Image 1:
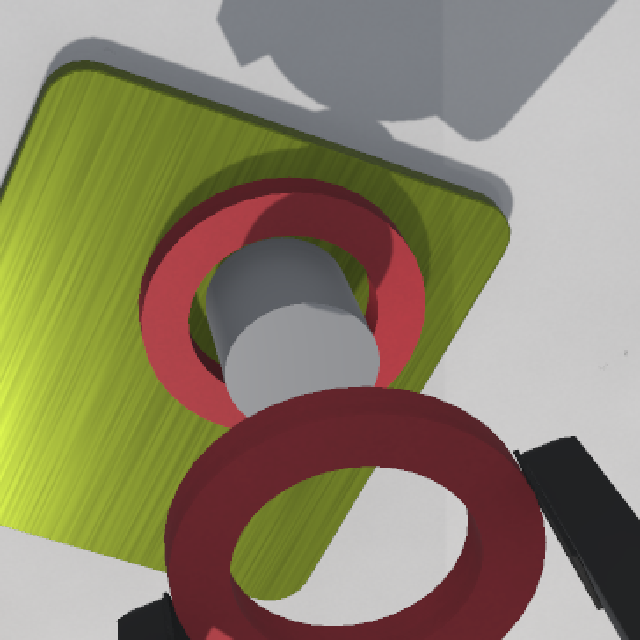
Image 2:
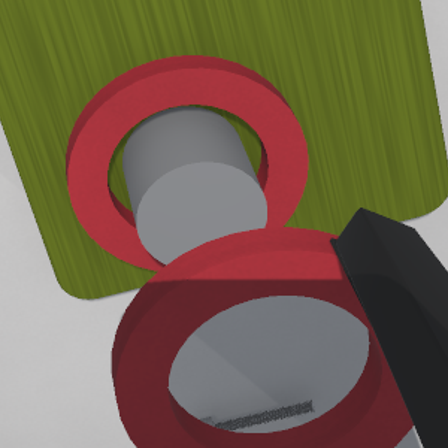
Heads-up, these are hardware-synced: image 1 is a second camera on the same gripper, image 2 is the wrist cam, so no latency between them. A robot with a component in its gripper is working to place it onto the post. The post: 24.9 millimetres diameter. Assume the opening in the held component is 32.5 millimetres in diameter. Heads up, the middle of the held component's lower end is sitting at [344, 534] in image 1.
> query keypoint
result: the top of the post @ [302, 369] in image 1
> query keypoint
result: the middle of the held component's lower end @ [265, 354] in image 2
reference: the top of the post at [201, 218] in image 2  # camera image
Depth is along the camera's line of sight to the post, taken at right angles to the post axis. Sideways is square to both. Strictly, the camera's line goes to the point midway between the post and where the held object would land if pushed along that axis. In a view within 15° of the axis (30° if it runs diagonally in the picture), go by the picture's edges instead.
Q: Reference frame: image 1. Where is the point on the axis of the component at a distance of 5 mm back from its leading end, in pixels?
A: [354, 561]
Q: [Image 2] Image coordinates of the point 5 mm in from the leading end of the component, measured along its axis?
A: [273, 377]
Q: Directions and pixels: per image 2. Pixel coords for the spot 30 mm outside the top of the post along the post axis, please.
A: [236, 324]
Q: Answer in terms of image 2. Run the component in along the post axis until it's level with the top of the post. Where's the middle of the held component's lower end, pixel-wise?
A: [215, 212]
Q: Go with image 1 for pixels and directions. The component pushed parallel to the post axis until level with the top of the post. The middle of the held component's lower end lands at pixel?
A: [285, 366]
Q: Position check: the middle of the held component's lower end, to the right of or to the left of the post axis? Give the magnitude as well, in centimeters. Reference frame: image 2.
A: right, 0.28 cm
